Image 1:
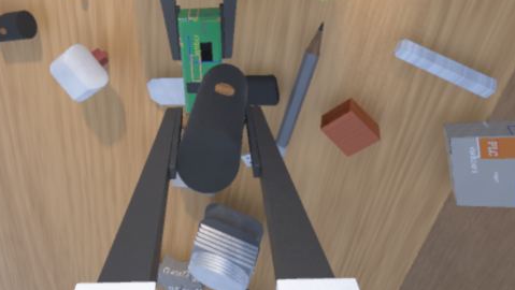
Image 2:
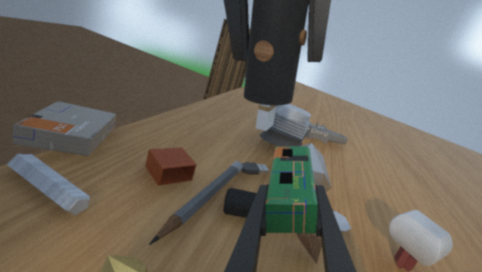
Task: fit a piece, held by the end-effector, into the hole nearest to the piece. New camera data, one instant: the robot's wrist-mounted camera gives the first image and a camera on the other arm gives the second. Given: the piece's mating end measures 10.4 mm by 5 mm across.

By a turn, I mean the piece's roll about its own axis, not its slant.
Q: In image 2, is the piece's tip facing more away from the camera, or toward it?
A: away

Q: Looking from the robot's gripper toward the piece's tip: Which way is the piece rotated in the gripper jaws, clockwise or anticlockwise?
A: clockwise

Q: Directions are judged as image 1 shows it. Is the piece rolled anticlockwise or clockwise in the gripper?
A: clockwise

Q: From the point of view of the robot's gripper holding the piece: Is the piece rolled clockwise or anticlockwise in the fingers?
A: clockwise

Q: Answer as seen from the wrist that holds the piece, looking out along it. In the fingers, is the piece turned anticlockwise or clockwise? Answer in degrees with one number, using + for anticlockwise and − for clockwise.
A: -13
